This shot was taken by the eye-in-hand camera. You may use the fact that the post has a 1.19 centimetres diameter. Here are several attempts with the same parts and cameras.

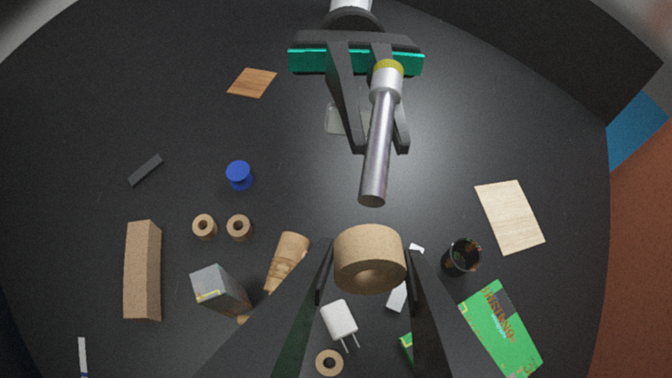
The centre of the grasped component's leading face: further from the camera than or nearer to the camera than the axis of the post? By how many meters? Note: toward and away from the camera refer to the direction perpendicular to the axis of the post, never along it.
Further, 0.0014 m
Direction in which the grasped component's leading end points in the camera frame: [-0.10, -0.71, 0.70]

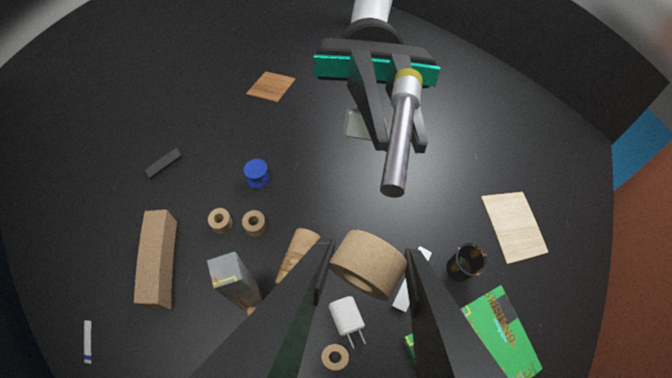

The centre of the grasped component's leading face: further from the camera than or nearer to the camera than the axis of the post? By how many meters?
Nearer, 0.0077 m
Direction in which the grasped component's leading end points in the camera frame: [0.49, -0.75, 0.44]
